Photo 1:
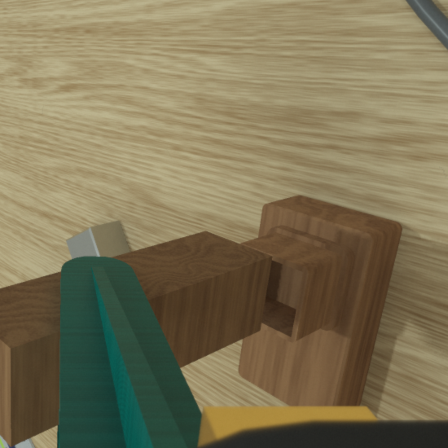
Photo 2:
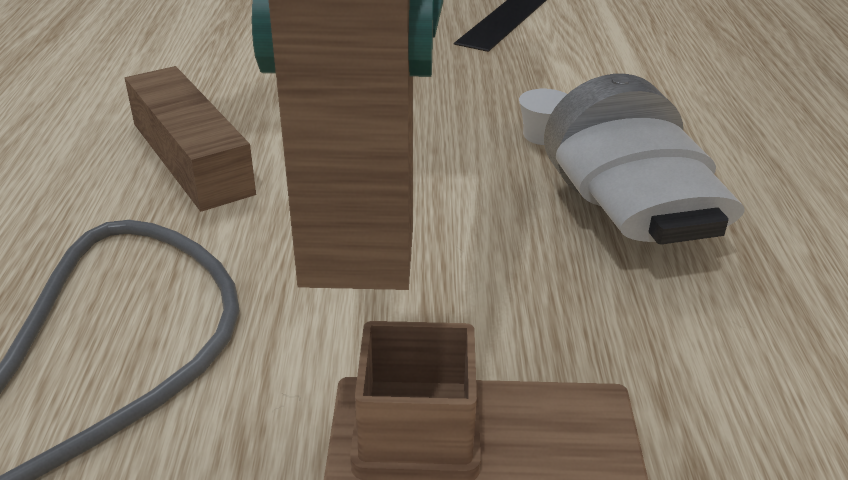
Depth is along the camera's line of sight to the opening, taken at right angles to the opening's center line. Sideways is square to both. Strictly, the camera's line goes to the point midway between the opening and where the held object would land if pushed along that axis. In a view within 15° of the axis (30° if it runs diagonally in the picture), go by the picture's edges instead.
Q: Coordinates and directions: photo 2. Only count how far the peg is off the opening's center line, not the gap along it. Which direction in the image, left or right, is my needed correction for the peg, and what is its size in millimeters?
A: Right, 14 mm

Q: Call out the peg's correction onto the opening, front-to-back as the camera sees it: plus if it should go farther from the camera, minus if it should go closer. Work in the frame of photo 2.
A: -6 mm

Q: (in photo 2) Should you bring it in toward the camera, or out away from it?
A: In toward the camera
